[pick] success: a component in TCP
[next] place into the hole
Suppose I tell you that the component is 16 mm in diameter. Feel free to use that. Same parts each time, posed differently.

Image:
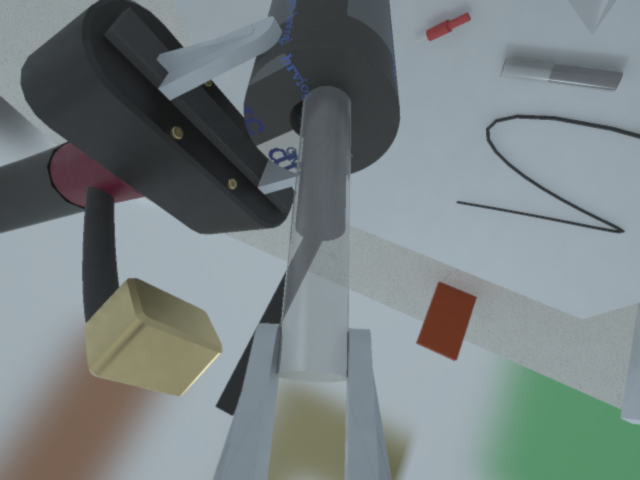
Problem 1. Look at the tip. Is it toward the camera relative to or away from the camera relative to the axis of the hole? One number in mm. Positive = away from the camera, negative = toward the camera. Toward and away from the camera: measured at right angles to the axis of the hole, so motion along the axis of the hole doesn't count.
-8.7
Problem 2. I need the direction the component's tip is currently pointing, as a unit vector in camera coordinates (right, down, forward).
[0.05, -0.88, 0.48]
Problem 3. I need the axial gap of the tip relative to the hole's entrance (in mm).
1.8 mm

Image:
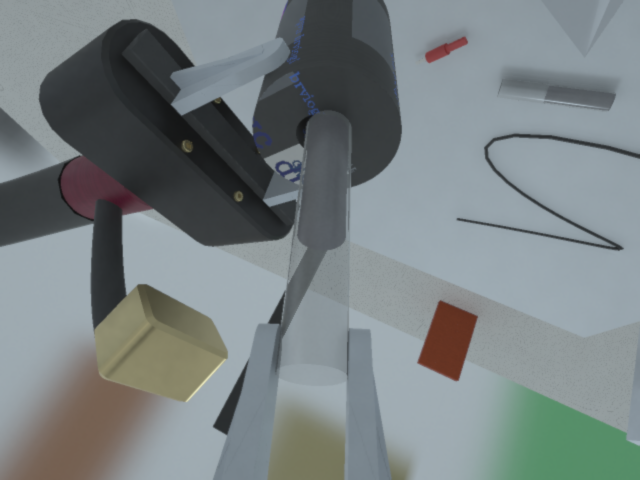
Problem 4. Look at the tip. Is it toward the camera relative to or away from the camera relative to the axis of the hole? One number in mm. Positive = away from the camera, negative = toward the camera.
-5.3
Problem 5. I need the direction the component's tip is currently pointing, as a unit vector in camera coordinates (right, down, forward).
[0.06, -0.81, 0.59]
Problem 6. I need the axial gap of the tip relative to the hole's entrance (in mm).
2.6 mm

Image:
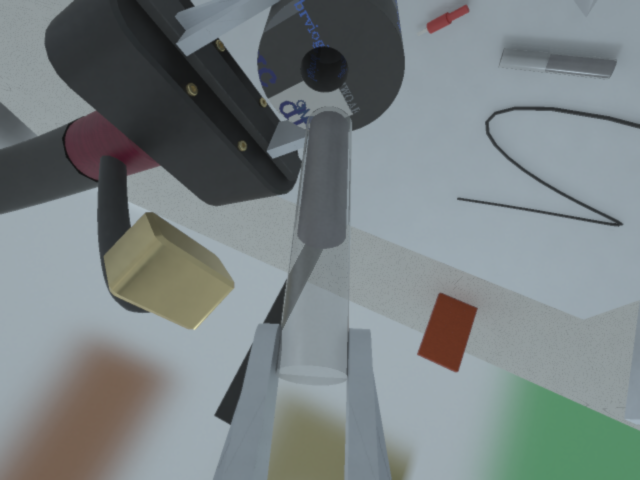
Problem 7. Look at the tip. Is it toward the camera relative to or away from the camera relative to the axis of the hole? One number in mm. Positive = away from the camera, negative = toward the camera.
+6.2
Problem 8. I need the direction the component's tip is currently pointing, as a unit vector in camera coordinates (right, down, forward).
[0.06, -0.82, 0.57]
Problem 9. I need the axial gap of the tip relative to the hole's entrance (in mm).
23.5 mm

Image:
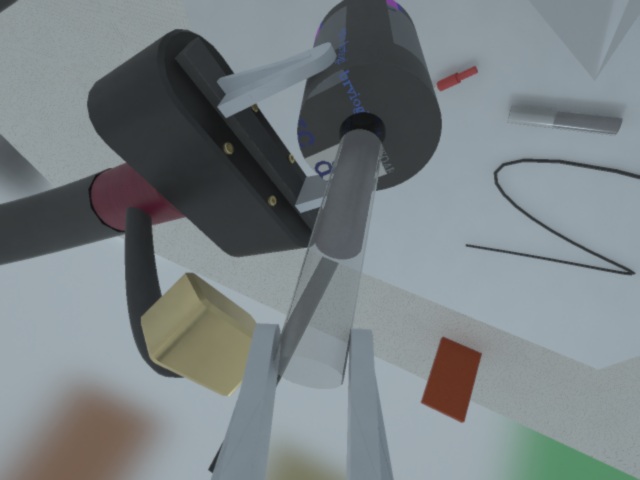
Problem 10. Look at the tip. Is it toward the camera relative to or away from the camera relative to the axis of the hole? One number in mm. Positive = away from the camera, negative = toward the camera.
-0.4
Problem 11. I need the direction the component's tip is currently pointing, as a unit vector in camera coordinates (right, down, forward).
[0.21, -0.73, 0.65]
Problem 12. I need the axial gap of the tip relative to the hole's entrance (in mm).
9.8 mm

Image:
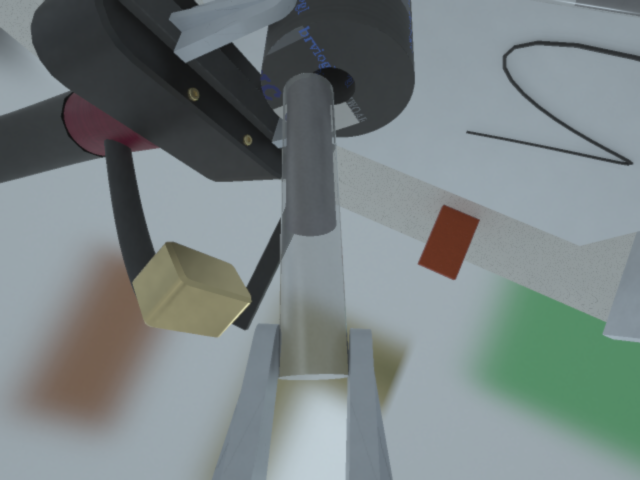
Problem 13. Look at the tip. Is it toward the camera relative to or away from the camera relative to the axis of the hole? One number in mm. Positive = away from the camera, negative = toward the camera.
-11.1
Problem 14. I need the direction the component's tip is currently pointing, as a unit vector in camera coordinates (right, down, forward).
[-0.03, -0.91, 0.42]
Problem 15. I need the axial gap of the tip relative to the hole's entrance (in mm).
13.3 mm

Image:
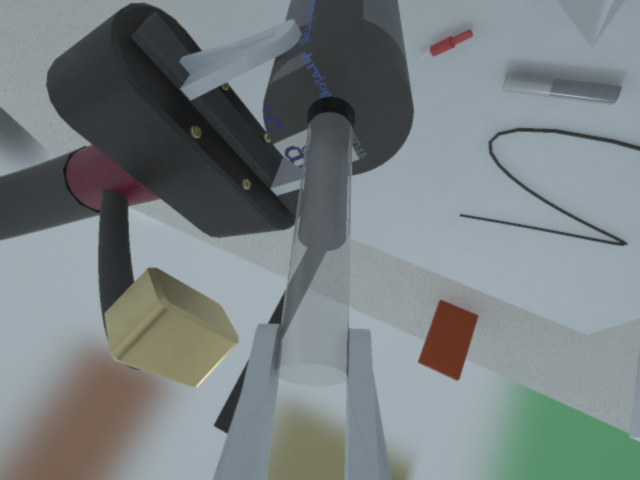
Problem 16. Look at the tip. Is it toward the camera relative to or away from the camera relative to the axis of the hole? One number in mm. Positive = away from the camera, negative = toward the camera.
0.0
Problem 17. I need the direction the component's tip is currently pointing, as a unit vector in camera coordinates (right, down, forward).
[0.06, -0.80, 0.60]
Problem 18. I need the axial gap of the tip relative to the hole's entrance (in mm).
6.8 mm

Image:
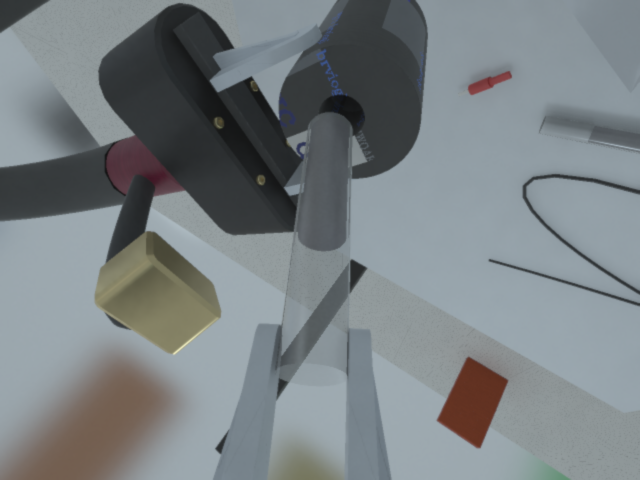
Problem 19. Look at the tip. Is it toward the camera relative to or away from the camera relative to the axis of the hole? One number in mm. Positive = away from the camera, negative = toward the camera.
-1.4
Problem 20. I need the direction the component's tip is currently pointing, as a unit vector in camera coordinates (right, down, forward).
[0.06, -0.80, 0.60]
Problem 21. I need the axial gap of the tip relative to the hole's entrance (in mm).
13.4 mm

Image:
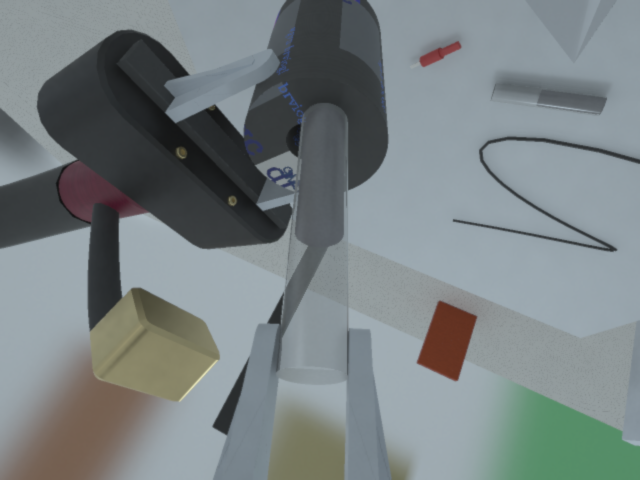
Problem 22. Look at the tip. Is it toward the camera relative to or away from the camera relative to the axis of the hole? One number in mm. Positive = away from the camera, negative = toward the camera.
-13.1
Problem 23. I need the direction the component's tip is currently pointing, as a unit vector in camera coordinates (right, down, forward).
[0.04, -0.83, 0.56]
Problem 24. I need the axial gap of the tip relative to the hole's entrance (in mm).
3.6 mm
